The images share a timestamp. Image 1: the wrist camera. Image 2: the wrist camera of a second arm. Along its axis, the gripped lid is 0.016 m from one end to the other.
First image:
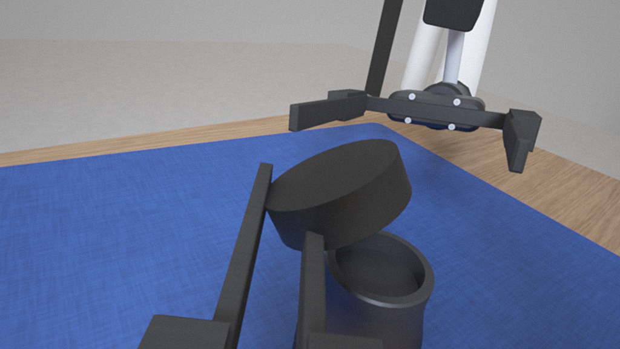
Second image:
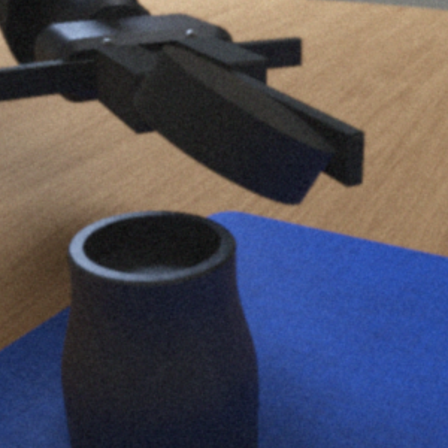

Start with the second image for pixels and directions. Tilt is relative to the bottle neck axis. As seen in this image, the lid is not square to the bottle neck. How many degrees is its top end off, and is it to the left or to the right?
32 degrees, to the right
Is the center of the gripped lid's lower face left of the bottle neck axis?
no
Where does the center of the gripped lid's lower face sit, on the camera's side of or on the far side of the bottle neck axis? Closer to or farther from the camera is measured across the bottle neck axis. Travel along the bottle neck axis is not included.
far side
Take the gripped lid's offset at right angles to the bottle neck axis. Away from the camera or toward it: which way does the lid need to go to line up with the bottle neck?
toward
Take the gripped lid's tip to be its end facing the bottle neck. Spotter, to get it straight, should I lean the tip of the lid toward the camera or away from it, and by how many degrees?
Away from the camera, 4°
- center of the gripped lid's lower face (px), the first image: (343,208)
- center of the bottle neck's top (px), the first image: (379,261)
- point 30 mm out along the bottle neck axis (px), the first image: (399,198)
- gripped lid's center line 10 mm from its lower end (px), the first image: (333,184)
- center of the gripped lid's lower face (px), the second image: (218,149)
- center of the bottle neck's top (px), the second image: (151,242)
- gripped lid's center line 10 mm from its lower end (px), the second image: (238,116)
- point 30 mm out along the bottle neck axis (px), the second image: (146,130)
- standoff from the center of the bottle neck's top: 22 mm
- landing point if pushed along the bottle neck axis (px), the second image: (219,229)
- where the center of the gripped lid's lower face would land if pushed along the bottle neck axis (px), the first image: (332,254)
